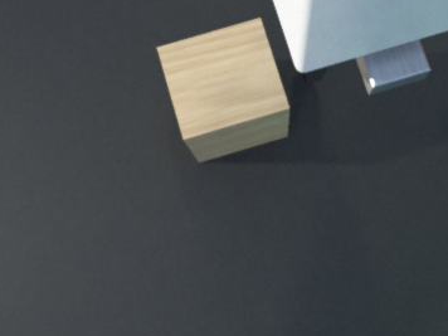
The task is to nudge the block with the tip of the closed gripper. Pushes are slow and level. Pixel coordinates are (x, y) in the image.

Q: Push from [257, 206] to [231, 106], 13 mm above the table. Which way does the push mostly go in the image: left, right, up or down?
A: up

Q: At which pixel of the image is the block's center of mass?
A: [227, 95]

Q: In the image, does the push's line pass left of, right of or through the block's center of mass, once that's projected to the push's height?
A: Through it

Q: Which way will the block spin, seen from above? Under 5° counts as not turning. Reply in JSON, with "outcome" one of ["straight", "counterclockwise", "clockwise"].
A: {"outcome": "straight"}
